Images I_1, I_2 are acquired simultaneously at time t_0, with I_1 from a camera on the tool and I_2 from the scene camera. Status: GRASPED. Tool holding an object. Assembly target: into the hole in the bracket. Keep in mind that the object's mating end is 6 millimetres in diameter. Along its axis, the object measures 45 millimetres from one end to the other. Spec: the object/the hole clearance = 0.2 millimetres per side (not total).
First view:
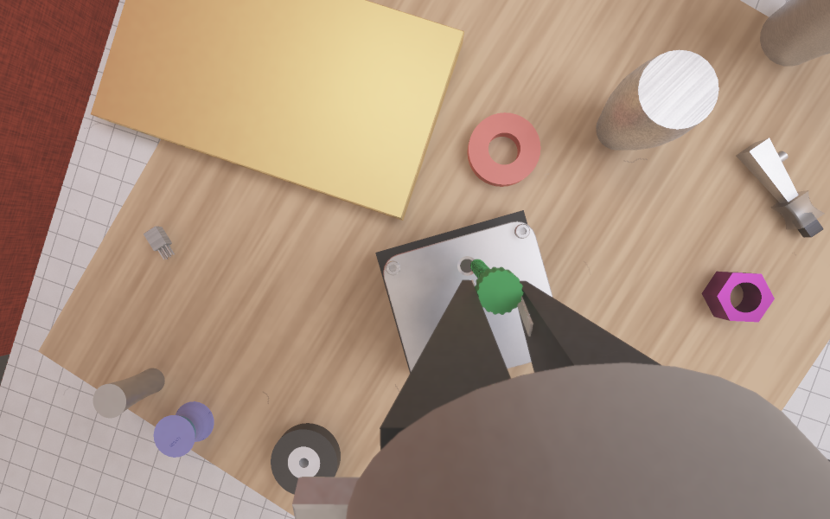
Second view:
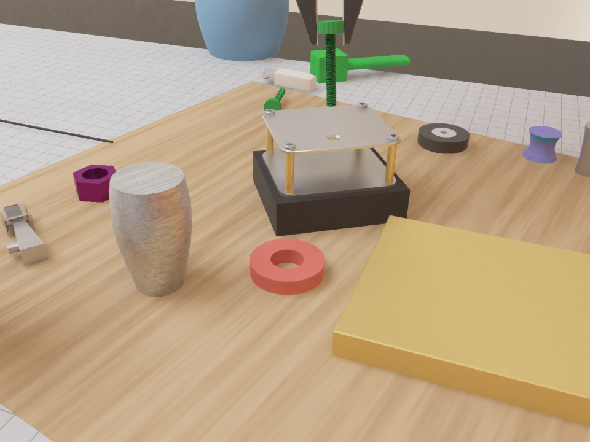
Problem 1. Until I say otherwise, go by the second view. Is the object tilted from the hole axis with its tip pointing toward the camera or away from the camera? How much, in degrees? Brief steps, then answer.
Tip at (331, 105)
30 mm back along its center line: (330, 50)
If it were straight, that would be at (334, 51)
The difference has a component of 2.2 px away from the camera
At about 0.5 px/mm, that's 2.2 / 0.5 = 4.4 mm
Its back end leans asin(4.4 / 30) = 8° that way, so its tip points toward the camera
Answer: Toward, 8°

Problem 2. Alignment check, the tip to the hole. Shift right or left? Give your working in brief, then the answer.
Tip at (331, 105), hole at (334, 137)
Gap along the axis ≈ 19.6 mm
Pushed straight in, it lands at (329, 138)
Its miss has a component of 4.3 px left
Scale that way ≈ 1.75 px/mm
Offset = 4.3 / 1.75 = 2.5 mm
Answer: Right

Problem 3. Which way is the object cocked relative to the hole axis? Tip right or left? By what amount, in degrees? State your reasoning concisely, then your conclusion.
Tip at (331, 105)
30 mm back along its center line: (330, 50)
If it were straight, that would be at (334, 51)
The difference has a component of 3.7 px left
At about 1.87 px/mm, that's 3.7 / 1.87 = 2.0 mm
Its back end leans asin(2.0 / 30) = 4° that way, so its tip points right
Answer: Right, 4°

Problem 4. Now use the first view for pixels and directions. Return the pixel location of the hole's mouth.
(467, 265)

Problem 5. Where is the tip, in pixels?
(477, 265)

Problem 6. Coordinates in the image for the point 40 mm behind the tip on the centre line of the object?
(497, 289)

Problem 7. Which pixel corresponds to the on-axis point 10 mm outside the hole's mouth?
(469, 266)

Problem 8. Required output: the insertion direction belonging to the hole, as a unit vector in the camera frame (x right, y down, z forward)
[0.05, -0.02, 1.00]

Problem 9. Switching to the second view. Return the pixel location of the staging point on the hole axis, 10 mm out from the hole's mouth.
(334, 121)

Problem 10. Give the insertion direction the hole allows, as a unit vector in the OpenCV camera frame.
[-0.02, 0.86, 0.51]

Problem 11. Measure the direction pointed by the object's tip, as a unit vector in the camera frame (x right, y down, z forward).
[0.04, 0.92, 0.38]

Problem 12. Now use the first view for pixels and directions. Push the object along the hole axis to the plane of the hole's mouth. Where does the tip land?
(472, 263)
